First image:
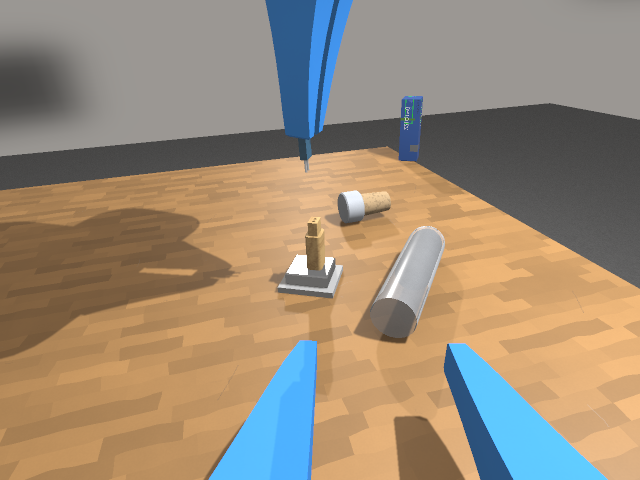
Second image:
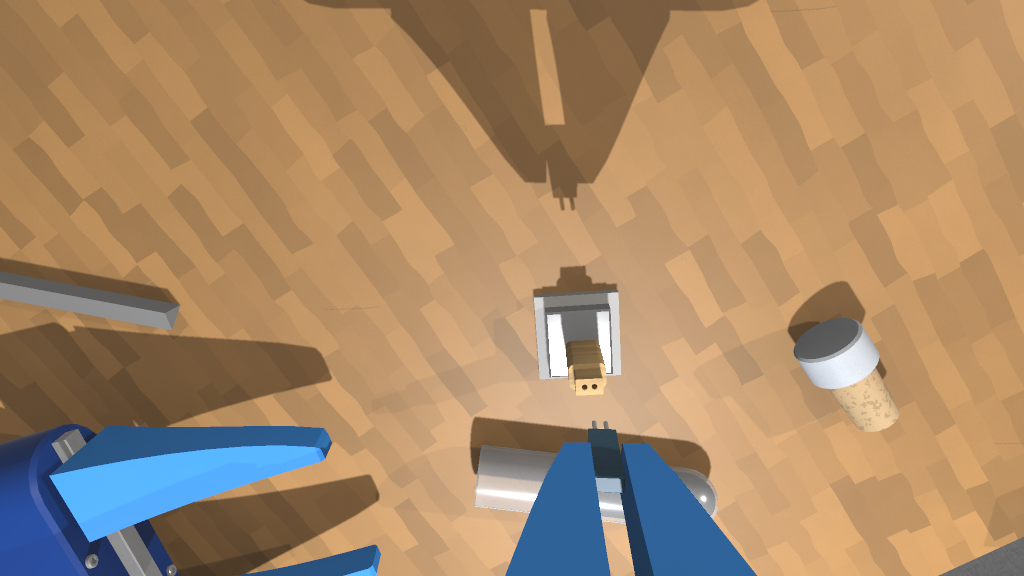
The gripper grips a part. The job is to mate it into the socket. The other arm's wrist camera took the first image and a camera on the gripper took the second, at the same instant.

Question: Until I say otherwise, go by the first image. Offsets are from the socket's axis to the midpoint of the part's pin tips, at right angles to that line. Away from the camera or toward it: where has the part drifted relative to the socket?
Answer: Away from it

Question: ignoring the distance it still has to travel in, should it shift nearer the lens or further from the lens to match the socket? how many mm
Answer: nearer the lens, 1.5 mm

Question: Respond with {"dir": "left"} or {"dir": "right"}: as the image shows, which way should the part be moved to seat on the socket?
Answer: {"dir": "right"}

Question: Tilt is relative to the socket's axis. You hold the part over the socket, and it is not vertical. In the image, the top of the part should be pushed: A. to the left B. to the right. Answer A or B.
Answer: B

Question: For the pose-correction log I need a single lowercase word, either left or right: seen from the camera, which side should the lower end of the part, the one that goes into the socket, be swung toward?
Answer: left
